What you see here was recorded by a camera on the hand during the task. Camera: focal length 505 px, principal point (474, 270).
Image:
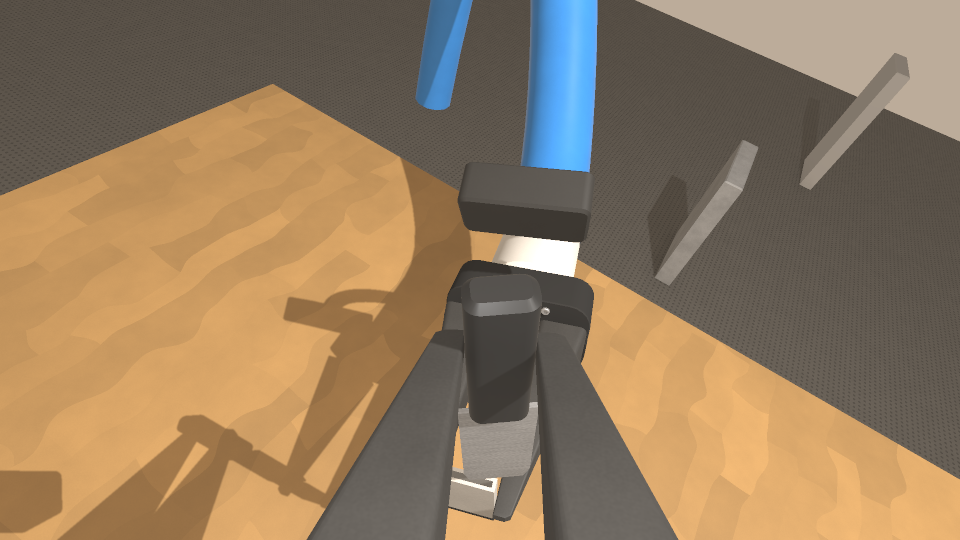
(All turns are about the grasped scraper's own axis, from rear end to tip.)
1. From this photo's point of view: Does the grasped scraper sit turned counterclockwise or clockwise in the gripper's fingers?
counterclockwise
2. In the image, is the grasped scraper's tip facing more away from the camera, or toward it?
away
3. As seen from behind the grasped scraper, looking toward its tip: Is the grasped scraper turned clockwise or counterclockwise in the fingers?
counterclockwise
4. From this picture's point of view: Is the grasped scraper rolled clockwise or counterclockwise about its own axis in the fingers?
counterclockwise
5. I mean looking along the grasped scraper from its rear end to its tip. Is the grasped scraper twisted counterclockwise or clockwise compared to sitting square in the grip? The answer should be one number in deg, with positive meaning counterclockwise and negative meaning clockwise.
8
